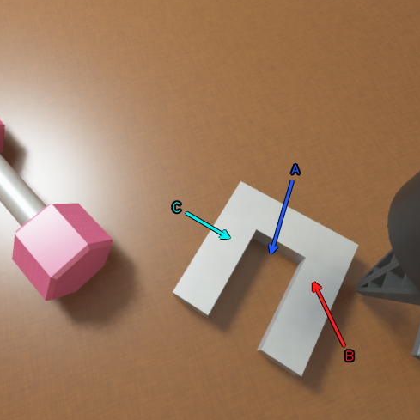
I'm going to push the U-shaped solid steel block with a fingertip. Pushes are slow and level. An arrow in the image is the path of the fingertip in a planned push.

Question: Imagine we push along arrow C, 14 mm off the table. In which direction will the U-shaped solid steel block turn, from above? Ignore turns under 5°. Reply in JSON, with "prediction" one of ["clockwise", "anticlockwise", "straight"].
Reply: {"prediction": "straight"}
